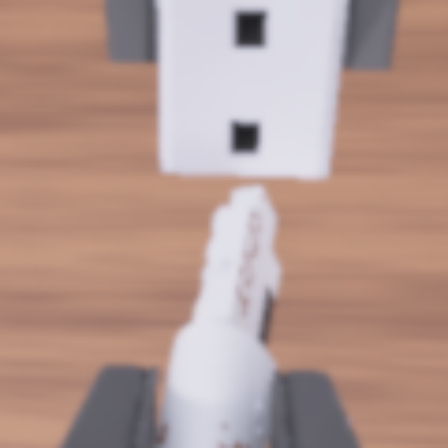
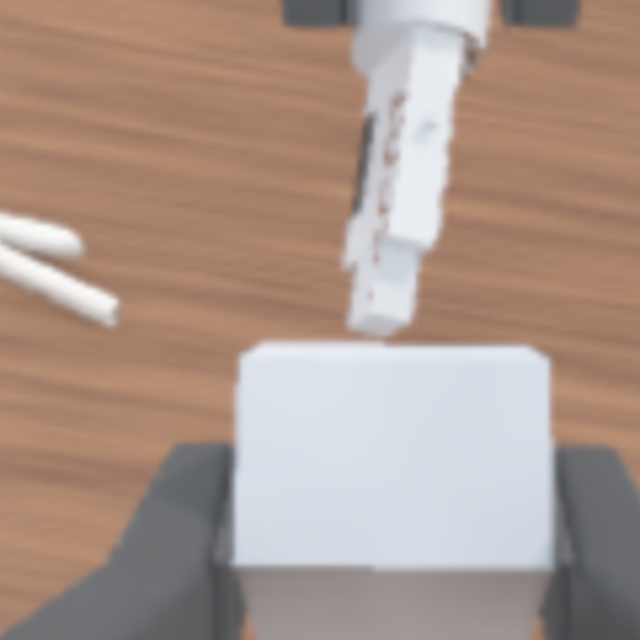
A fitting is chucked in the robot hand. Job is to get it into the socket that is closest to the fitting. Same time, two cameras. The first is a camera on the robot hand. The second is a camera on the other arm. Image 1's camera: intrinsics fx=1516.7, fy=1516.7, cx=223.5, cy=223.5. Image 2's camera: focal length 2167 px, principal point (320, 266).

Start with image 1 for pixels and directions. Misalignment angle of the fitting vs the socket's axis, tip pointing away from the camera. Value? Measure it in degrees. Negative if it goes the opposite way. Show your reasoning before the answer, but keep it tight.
If it were straight, the fitting would be seen about 48° from end-on
It's seen about 47° from end-on
Its rear end leans 48 - 47 = 1° toward the camera, so its tip points away from the camera
So: 1

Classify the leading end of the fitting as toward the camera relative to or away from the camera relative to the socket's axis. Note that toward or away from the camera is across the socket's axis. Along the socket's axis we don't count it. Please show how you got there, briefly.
Image 1: tip at (255, 203), socket at (245, 137)
Image 2: tip at (378, 325), socket at (395, 436)
Let g be the gap along the axis, d the offset away from image 1's camera, and s the offset to the right in image 1
s ≈ 1.4 mm
In image 1 it looks 7.9 mm out along the axis: 0.72 g + 0.7 d = 7.9
In image 2 it looks 9.1 mm out along the axis: 0.96 g - 0.27 d + 0.01 s = 9.1
Solving: g = 9.8 mm, d = 1.2 mm
So: away

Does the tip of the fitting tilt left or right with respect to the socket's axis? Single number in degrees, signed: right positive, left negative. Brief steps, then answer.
Tip at (255, 203)
30 mm back along its center line: (218, 405)
If it were straight, that would be at (253, 411)
The difference has a component of 34.6 px left
At about 9.31 px/mm, that's 34.6 / 9.31 = 3.7 mm
Its rear end leans asin(3.7 / 30) = 7° that way, so its tip points right
So: 7

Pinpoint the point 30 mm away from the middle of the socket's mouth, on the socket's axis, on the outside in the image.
(241, 331)

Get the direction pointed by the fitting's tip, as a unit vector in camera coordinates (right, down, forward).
[0.15, -0.73, 0.66]

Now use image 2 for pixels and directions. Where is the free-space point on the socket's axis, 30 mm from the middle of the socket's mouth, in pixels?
(397, 95)

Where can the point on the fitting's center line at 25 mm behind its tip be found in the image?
(417, 49)

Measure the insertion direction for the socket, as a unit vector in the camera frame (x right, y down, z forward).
[-0.02, 0.94, -0.34]

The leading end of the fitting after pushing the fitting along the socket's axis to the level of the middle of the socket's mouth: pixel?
(378, 440)

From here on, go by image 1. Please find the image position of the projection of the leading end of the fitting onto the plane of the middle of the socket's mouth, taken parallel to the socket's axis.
(256, 145)

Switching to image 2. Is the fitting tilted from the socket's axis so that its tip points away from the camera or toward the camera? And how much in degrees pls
away, 1°
